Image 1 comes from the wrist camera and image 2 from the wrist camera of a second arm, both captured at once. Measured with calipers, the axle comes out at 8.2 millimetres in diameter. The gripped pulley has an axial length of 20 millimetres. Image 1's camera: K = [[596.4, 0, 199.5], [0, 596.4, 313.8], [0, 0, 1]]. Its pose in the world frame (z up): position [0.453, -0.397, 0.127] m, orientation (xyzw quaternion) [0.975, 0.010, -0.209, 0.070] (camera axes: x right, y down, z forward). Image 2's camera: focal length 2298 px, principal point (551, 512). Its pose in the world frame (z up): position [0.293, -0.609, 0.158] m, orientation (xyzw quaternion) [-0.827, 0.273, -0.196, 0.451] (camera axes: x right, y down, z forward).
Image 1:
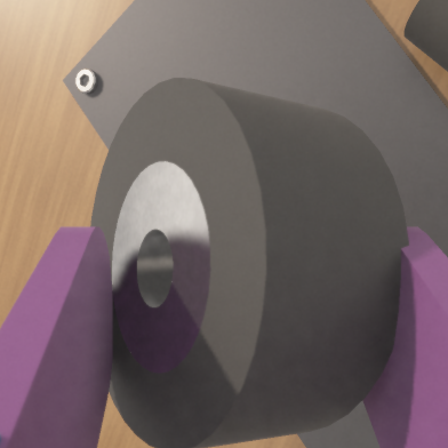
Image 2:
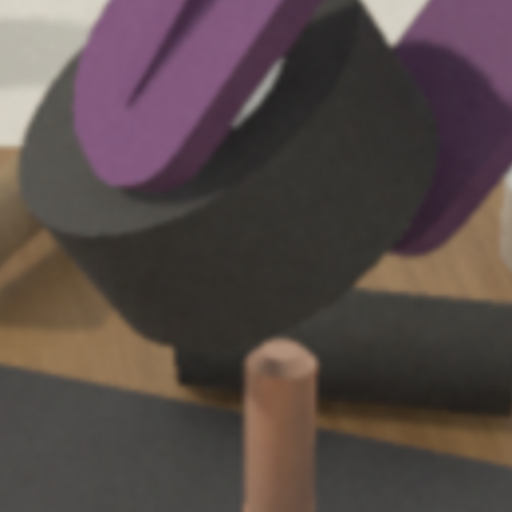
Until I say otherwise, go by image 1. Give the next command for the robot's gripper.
Swing the gripped pulley's rear end 34.1° right and 3.7° down in the image, pivoting on its leading end. Move the gripped pulley 2.5 mm down in the image. Then guide it straight on.
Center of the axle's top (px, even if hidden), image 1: (310, 280)
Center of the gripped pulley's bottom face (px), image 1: (283, 272)
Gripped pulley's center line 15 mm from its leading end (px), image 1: (189, 269)
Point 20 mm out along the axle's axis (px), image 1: (274, 292)
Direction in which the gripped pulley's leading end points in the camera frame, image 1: [0.85, -0.01, 0.53]
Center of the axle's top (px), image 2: (281, 350)
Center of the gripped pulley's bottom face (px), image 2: (274, 209)
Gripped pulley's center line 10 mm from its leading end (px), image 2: (230, 149)
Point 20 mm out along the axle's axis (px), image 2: (284, 194)
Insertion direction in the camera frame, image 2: [-0.08, 0.85, 0.52]
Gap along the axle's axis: 17.1 mm
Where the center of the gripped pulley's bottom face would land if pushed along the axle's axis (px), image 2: (272, 341)
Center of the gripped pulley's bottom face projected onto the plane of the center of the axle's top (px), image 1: (313, 265)

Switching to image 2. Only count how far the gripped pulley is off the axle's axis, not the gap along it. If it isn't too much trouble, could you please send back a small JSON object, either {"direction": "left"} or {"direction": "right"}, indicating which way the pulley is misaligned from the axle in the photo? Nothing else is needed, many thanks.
{"direction": "left"}

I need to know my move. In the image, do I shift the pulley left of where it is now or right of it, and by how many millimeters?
Right of it, 1.1 mm
